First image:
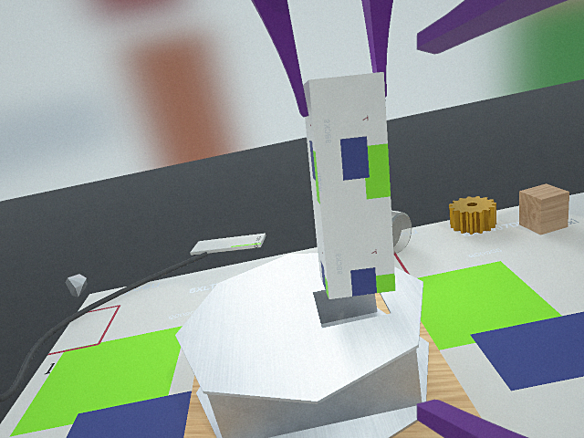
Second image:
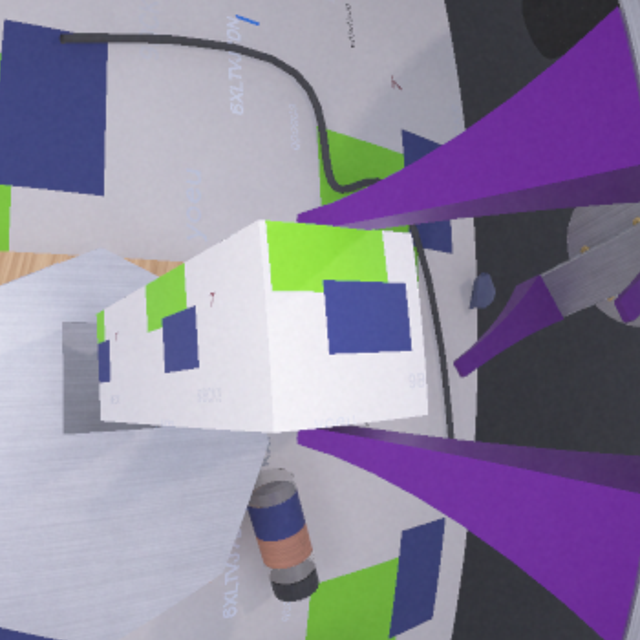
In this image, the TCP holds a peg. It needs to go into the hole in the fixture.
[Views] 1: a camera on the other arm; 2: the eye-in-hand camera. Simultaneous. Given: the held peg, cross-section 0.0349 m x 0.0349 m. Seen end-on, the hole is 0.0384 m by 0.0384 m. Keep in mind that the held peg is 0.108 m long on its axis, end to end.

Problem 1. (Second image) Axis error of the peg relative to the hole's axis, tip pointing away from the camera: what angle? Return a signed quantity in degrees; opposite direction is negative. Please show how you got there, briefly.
Tip at (149, 365)
50 mm back along its center line: (212, 352)
If it were straight, that would be at (238, 370)
The difference has a component of 25.2 px towards the camera
At about 3.12 px/mm, that's 25.2 / 3.12 = 8.1 mm
Its back end leans asin(8.1 / 50) = 9° that way, so its tip points away from the camera
=> 9

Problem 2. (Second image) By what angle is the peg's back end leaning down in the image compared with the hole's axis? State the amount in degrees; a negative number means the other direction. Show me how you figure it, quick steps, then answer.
Tip at (149, 365)
50 mm back along its center line: (212, 352)
If it were straight, that would be at (238, 370)
The difference has a component of 15.7 px up in the image
At about 3.83 px/mm, that's 15.7 / 3.83 = 4.1 mm
Its back end leans asin(4.1 / 50) = 5° that way, so its tip points down in the image
=> -5

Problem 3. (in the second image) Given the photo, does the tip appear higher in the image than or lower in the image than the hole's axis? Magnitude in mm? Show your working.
Tip at (149, 365), hole at (114, 377)
Gap along the axis ≈ 15.0 mm
Pushed straight in, it lands at (129, 364)
Its miss has a component of 14.2 px up in the image
Scale that way ≈ 2.83 px/mm
Offset = 14.2 / 2.83 = 5.0 mm
=> 5.0 mm higher

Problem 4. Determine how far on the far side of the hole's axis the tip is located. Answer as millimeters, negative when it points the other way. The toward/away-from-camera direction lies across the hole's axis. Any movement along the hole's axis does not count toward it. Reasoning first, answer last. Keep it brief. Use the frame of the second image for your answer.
The second image: tip at (149, 365), hole at (114, 377)
The first image: tip at (355, 283), hole at (349, 302)
Let g be the gap along the axis, d the offset away from the second image's camera, and s the offset downward in the second image
s ≈ -5.0 mm
In the second image it looks 11.2 mm out along the axis: 0.42 g + 0.91 d + 0.02 s = 11.2
In the first image it looks 9.6 mm out along the axis: 0.84 g - 0.55 d - 0.01 s = 9.6
Solving: g = 15.0 mm, d = 5.5 mm
=> 5.5
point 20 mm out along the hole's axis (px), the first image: (344, 272)
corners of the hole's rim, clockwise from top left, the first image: (312, 292), (373, 279), (391, 313), (321, 328)
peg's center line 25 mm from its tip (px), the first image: (352, 240)
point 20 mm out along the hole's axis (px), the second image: (140, 380)
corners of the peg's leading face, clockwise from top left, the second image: (96, 313), (194, 313), (199, 414), (101, 420)
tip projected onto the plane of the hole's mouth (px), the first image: (359, 306)
